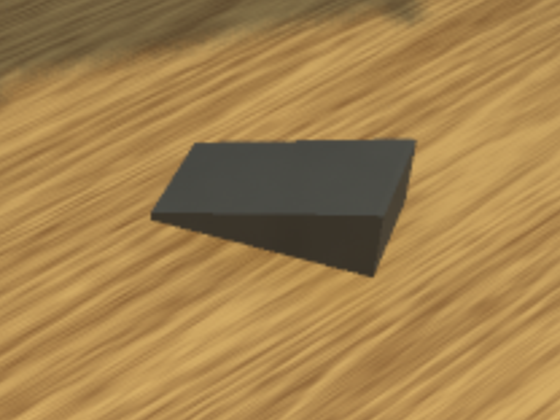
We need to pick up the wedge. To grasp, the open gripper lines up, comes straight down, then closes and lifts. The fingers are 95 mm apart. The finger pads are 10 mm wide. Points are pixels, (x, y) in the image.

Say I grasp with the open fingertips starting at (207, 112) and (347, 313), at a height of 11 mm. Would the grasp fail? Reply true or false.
true
